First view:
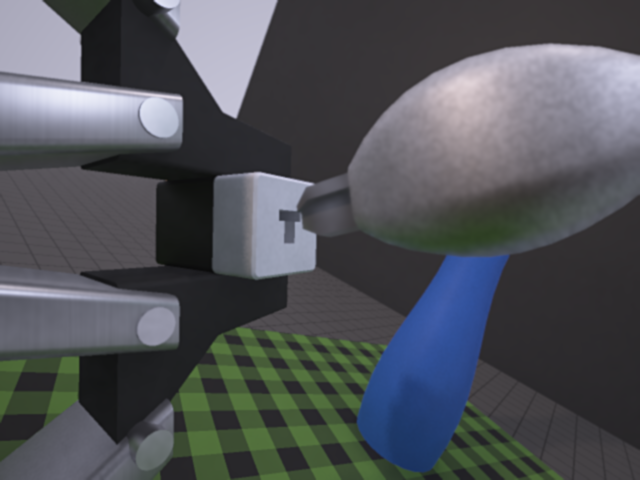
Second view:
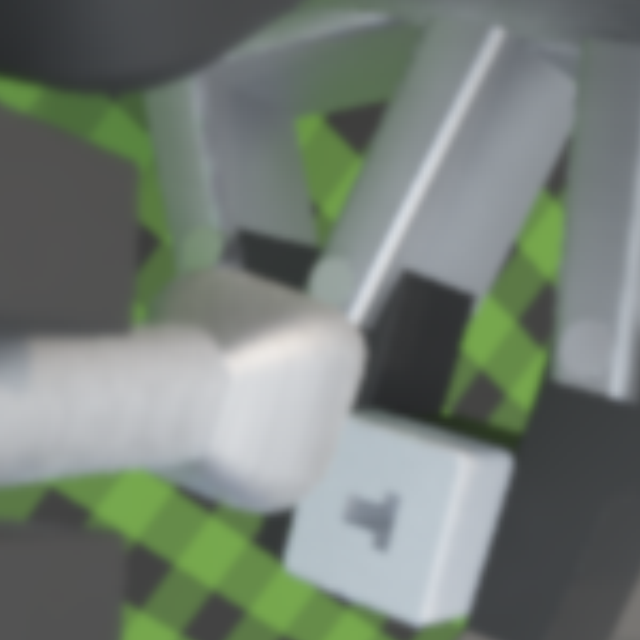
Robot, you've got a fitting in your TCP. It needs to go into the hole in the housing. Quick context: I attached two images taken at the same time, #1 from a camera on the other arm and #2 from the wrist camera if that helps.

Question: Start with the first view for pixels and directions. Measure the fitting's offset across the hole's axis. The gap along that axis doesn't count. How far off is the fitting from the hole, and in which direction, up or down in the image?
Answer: 1 mm up

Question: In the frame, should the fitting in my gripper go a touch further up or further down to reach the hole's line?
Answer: down

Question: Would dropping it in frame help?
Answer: Yes

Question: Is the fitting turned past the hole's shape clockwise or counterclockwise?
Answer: clockwise

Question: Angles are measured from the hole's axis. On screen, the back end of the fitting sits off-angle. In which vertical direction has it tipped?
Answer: Up

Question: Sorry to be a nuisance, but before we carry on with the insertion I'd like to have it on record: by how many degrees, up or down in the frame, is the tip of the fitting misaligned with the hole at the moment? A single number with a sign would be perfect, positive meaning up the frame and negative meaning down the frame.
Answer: -13.0°

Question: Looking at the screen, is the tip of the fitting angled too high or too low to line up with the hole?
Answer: Too low

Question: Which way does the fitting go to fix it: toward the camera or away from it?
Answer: Away from the camera, 11 mm.

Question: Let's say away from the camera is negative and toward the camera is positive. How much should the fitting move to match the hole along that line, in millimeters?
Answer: -11 mm

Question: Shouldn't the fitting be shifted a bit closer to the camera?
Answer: No
